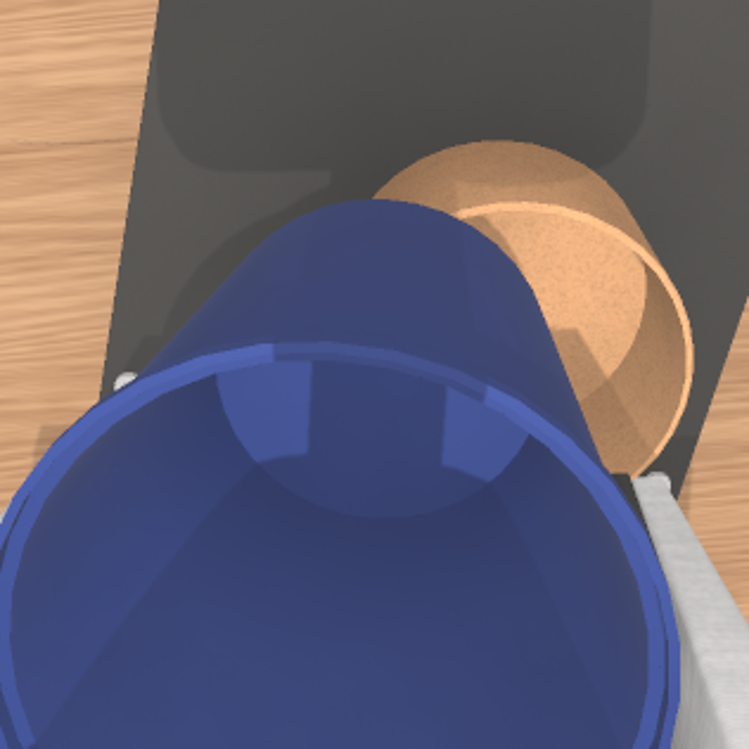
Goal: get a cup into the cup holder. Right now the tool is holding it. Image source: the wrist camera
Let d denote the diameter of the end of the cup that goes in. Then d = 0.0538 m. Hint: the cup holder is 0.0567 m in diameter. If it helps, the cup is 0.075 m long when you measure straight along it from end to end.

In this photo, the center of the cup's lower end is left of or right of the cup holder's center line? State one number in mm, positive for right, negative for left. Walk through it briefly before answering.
Leading end at [379, 365], cup holder at [512, 373]
Gap along the axis ≈ 4.8 mm
Pushed straight in, it lands at [379, 351]
Its miss has a component of 129.3 px left
Scale that way ≈ 6.18 px/mm
Offset = 129.3 / 6.18 = 20.9 mm
So: -20.9
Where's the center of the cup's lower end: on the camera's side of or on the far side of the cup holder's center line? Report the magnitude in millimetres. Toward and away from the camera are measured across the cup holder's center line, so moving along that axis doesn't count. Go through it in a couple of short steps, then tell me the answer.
Leading end at [379, 365], cup holder at [512, 373]
Gap along the axis ≈ 4.8 mm
Pushed straight in, it lands at [379, 351]
Its miss has a component of 36.2 px towards the camera
Scale that way ≈ 5.52 px/mm
Offset = 36.2 / 5.52 = 6.6 mm
So: 6.6 mm to the camera's side
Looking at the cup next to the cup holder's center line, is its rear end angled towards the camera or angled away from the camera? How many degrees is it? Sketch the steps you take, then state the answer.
If it were straight, the cup would be seen about 28° from end-on
It's seen about 22° from end-on
Its rear end leans 28 - 22 = 6° towards the camera, so its leading end points away from the camera
So: 6 degrees towards
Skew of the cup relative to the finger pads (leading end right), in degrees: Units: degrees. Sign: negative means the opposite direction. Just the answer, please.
+3
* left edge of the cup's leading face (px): [212, 379]
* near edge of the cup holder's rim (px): [498, 211]
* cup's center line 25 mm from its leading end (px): [366, 435]
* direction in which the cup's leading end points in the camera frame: [0.06, -0.22, 0.97]
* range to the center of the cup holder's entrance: 18.5 cm
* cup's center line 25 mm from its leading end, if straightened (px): [378, 453]
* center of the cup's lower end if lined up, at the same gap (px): [515, 388]
